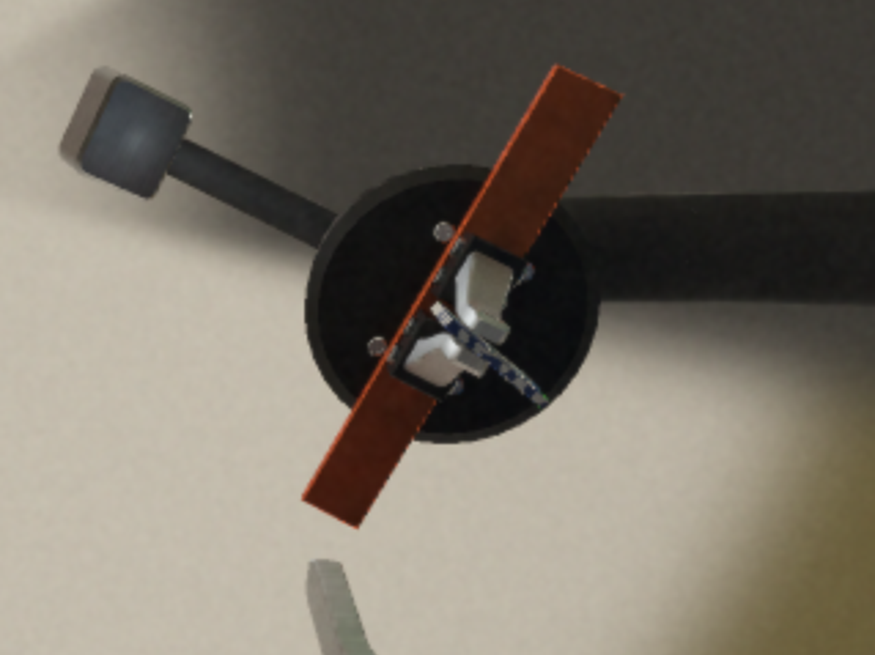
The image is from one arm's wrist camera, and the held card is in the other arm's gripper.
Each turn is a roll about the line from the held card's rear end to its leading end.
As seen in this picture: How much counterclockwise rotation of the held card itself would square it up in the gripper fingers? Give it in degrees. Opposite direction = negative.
13
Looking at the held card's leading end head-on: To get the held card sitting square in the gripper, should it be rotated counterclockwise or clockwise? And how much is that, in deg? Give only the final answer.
counterclockwise, 13°
